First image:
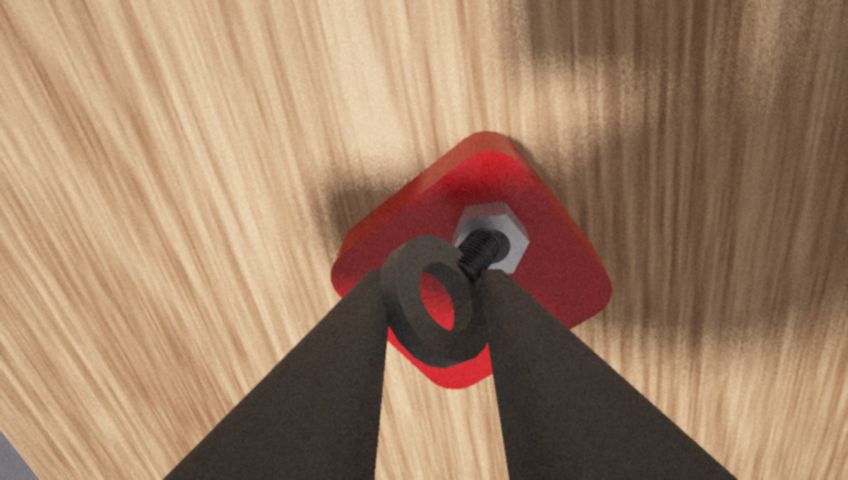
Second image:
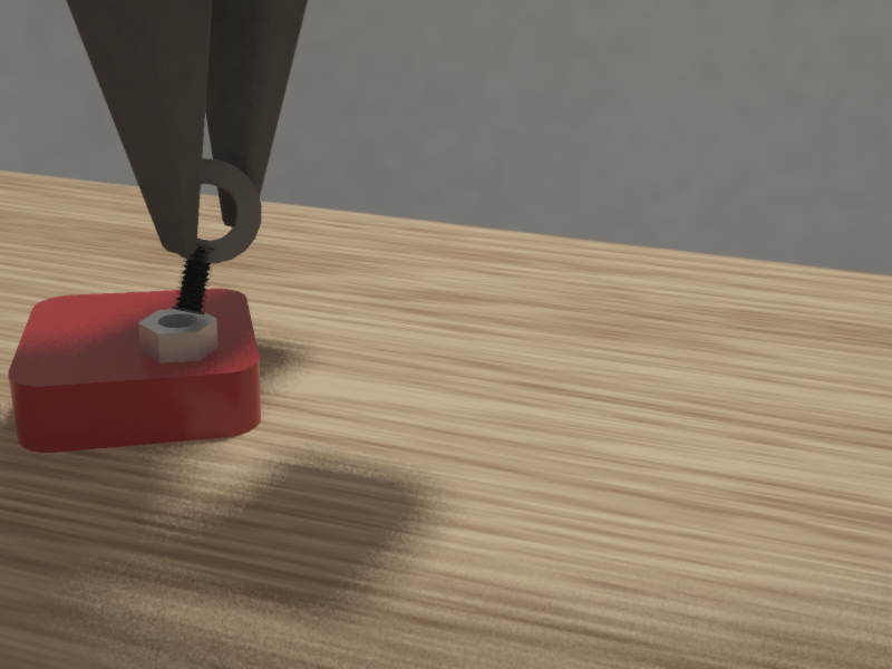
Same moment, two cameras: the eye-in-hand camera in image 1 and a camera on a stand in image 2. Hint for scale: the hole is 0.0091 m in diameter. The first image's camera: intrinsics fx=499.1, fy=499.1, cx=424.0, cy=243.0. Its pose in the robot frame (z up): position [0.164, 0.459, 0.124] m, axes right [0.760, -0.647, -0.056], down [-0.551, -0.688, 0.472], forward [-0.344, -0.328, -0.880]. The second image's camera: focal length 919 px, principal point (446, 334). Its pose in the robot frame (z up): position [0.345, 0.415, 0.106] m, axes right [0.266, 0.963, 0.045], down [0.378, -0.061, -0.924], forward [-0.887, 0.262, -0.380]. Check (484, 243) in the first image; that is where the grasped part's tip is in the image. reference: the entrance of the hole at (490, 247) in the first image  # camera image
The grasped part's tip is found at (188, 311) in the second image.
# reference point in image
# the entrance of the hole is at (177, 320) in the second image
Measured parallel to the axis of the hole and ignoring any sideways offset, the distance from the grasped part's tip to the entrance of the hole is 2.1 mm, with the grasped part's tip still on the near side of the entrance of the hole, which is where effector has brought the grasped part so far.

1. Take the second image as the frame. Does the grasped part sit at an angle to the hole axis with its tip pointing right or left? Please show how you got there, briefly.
Tip at (188, 311)
30 mm back along its center line: (213, 186)
If it were straight, that would be at (180, 185)
The difference has a component of 34.2 px right
At about 4.52 px/mm, that's 34.2 / 4.52 = 7.6 mm
Its rear end leans asin(7.6 / 30) = 15° that way, so its tip points left
Answer: left

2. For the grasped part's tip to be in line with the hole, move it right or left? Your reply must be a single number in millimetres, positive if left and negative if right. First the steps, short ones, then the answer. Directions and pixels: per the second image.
Tip at (188, 311), hole at (177, 320)
Gap along the axis ≈ 2.1 mm
Pushed straight in, it lands at (188, 320)
Its miss has a component of 11.0 px right
Scale that way ≈ 4.42 px/mm
Offset = 11.0 / 4.42 = 2.5 mm
Answer: 2.5

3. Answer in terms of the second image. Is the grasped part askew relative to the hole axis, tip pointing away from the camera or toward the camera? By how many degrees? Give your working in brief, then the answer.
If it were straight, the grasped part would be seen about 69° from end-on
It's seen about 88° from end-on
Its rear end leans 88 - 69 = 19° away from the camera, so its tip points toward the camera
Answer: toward, 19°
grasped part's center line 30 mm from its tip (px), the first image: (423, 318)
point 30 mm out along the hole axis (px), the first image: (500, 328)
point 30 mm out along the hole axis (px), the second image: (169, 195)
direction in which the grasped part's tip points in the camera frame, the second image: [-0.20, 0.98, 0.00]
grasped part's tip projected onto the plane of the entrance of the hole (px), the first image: (483, 239)
